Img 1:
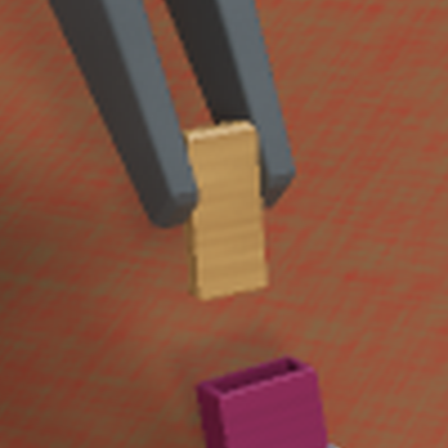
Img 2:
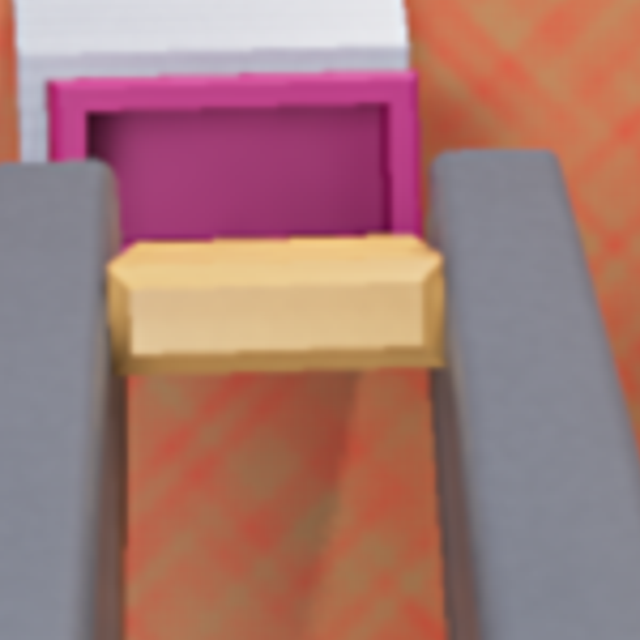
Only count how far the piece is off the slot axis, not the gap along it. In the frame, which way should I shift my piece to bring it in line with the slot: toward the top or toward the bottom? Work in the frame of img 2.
top
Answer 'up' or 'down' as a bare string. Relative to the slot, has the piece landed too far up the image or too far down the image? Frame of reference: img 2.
down
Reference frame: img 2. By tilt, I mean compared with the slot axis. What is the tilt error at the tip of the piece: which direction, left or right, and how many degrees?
Right, 5°
